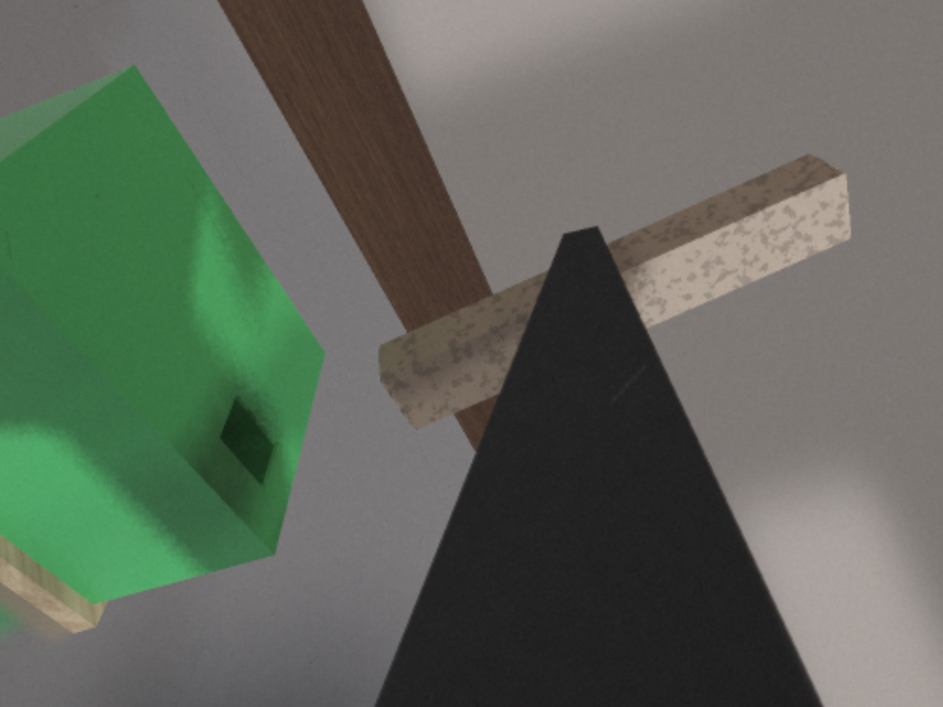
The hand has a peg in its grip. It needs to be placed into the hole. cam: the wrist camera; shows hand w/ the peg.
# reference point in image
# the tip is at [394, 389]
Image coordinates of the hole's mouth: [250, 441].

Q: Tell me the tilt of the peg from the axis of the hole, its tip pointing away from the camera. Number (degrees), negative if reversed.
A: -5
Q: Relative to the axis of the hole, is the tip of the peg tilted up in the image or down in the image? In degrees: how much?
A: down, 7°
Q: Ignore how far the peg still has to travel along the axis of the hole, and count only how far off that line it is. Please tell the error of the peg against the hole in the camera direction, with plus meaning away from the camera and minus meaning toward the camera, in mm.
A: +1.6 mm
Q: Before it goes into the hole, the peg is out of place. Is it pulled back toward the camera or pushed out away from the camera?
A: Pushed out
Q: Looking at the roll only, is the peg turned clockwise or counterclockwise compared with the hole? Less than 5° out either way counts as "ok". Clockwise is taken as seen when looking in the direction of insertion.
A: ok
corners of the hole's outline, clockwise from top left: [237, 397], [276, 444], [264, 486], [221, 437]
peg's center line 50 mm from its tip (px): [694, 256]
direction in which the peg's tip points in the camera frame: [-0.91, 0.41, 0.04]
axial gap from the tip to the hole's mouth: 24.2 mm
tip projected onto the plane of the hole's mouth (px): [254, 431]
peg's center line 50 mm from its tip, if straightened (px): [715, 292]
